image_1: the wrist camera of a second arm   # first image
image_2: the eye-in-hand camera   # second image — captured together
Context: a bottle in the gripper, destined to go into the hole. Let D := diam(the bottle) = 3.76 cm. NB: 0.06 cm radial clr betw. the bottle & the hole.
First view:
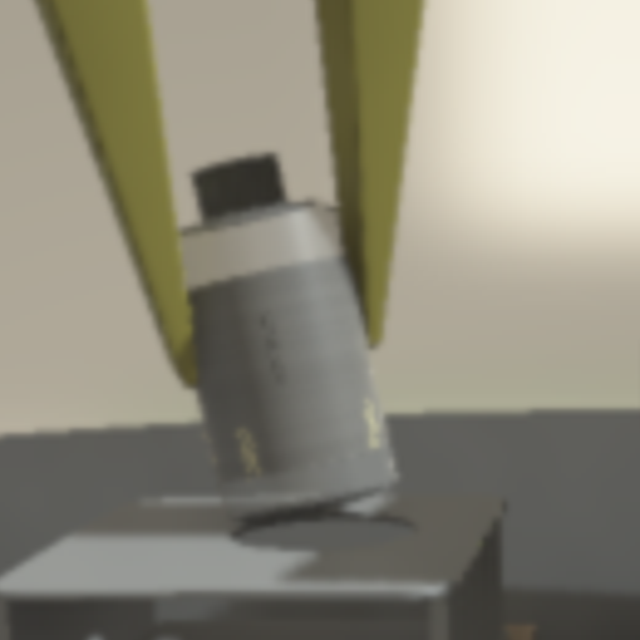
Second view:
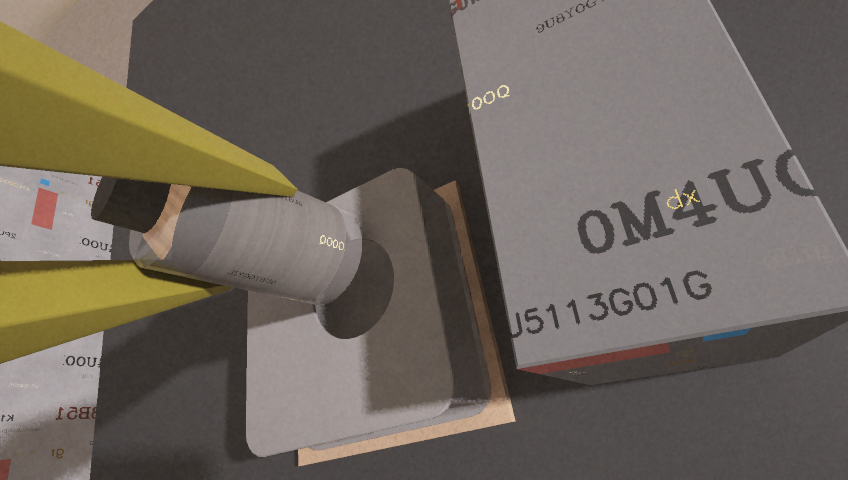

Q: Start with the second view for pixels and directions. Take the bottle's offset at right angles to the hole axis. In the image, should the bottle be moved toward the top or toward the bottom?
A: Bottom

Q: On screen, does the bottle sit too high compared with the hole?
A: Yes

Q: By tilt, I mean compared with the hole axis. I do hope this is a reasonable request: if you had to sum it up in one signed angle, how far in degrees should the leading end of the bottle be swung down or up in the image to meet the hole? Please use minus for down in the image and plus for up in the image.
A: -3.9°

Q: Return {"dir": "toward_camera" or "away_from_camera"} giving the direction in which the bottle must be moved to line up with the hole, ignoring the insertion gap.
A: {"dir": "toward_camera"}

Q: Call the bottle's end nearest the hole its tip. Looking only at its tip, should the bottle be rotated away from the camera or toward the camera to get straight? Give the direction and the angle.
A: Away from the camera, 9.5°

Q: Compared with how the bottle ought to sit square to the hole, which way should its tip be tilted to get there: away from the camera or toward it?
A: Away from the camera
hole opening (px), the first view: x=323, y=530
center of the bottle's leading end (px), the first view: x=312, y=504
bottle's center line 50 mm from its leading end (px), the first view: x=260, y=278
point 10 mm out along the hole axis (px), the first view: x=320, y=483
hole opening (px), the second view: x=351, y=287
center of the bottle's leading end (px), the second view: x=332, y=258
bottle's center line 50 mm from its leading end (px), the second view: x=202, y=216
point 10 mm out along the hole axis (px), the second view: x=333, y=280
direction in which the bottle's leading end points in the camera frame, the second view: [0.63, 0.28, 0.72]
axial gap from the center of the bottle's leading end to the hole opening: 3.1 mm
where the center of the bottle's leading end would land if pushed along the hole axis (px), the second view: x=337, y=260
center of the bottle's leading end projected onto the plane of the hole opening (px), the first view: x=312, y=518

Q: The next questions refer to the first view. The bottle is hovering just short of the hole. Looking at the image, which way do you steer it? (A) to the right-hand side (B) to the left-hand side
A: A

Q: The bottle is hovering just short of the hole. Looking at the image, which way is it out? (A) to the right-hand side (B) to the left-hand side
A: B
